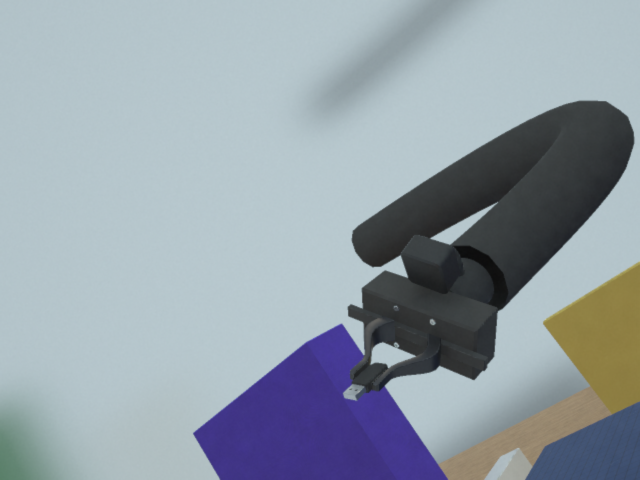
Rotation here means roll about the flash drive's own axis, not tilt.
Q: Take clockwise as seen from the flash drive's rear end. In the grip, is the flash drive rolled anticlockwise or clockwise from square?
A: clockwise
